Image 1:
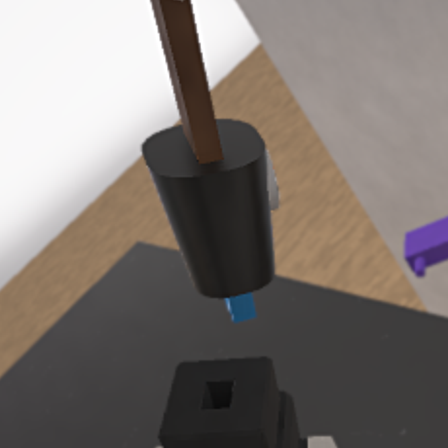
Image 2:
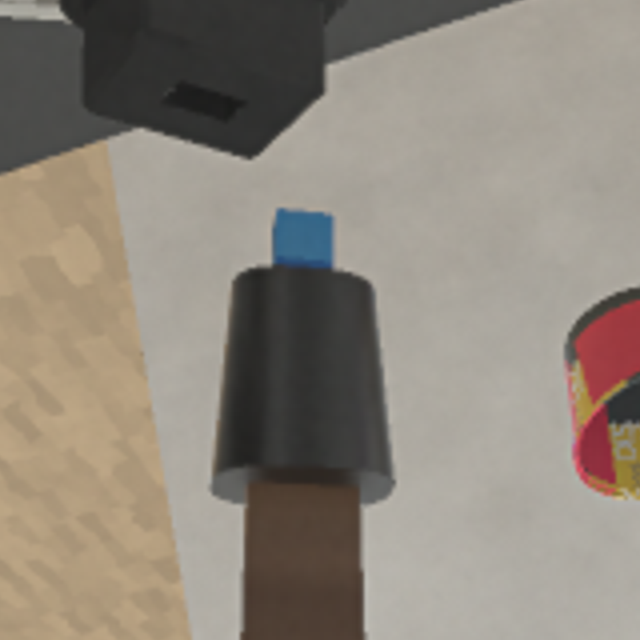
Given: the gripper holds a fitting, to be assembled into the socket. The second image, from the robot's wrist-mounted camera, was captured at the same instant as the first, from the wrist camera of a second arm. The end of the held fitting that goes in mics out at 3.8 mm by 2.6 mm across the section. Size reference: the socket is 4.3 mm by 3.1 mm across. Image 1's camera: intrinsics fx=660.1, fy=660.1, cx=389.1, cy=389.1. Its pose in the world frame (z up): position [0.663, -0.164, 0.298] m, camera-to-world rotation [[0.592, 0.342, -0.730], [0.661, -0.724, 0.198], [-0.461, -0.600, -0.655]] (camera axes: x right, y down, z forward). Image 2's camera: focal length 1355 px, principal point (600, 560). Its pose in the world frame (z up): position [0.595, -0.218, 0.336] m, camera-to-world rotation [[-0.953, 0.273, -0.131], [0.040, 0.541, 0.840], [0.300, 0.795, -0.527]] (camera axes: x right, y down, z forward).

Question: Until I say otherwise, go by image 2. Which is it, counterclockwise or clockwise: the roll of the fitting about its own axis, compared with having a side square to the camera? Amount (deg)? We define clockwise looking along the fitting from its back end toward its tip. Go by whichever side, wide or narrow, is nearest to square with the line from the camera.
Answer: Can't tell exactly from this view: probably between 23° clockwise and 8° counterclockwise. A closer look or another angle would help.
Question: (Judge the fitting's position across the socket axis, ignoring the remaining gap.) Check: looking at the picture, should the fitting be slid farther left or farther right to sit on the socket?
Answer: Farther left
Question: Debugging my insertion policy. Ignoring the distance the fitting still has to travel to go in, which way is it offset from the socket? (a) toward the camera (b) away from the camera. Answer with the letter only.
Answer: b
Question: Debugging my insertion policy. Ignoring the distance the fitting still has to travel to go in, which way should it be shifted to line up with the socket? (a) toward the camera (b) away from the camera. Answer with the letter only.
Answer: a
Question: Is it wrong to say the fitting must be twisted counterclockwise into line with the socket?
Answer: Yes
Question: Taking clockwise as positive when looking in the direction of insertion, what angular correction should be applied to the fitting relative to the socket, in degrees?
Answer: 20°
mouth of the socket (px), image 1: (217, 393)
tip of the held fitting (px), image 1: (241, 311)
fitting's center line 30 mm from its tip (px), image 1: (173, 17)
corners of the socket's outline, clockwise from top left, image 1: (206, 381), (234, 379), (229, 407), (200, 408)
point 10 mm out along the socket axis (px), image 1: (195, 321)
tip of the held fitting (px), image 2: (303, 218)
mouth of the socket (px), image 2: (203, 103)
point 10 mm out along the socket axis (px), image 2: (203, 248)
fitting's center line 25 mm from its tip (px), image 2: (303, 574)
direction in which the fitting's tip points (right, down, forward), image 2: [-0.04, -0.98, 0.20]
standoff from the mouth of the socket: 4.7 mm
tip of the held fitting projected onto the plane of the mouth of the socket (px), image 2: (302, 156)
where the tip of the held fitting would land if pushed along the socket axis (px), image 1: (249, 343)
